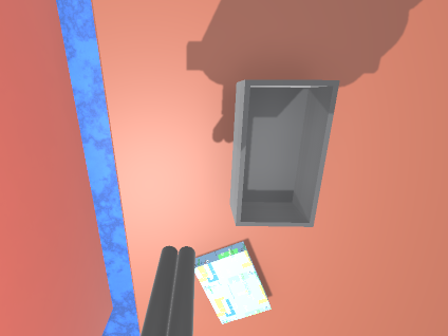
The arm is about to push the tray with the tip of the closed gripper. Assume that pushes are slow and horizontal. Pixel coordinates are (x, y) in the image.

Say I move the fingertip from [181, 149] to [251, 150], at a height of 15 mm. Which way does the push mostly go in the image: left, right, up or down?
right

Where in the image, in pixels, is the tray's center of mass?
[272, 152]

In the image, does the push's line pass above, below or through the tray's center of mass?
Through it

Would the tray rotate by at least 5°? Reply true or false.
false
